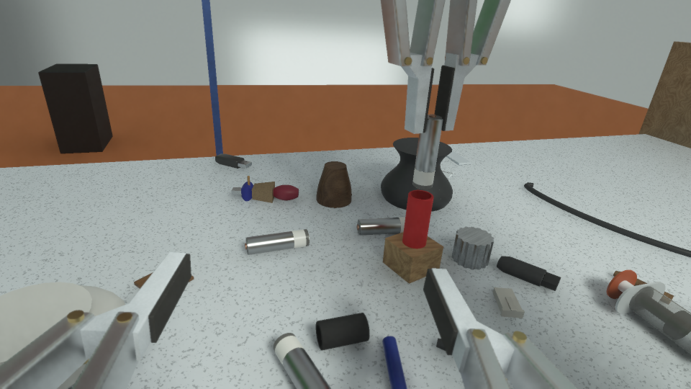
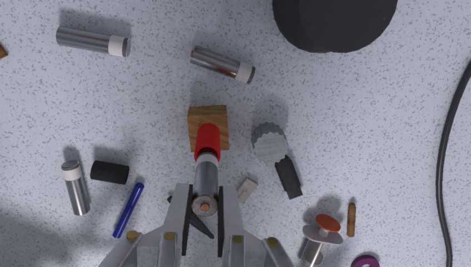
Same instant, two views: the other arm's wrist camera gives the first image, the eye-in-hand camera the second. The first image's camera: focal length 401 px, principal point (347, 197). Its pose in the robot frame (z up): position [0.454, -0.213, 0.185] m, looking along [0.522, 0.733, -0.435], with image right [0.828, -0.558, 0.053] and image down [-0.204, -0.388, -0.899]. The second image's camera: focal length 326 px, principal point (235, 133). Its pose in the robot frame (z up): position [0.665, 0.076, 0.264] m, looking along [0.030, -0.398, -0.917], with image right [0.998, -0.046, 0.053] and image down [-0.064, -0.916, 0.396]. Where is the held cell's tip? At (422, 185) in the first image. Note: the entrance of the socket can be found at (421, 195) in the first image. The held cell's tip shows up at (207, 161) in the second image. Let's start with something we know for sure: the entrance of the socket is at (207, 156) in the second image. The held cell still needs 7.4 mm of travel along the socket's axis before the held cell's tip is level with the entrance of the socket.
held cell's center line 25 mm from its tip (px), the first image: (427, 152)
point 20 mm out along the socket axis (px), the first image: (424, 169)
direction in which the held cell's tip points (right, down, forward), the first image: [-0.05, 0.90, 0.43]
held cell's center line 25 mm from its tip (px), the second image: (206, 181)
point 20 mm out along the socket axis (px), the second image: (206, 171)
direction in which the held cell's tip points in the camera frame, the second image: [-0.05, -0.39, 0.92]
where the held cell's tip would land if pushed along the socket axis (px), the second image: (207, 156)
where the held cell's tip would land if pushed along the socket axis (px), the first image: (421, 194)
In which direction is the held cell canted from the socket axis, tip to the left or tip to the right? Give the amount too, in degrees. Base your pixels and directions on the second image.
0°
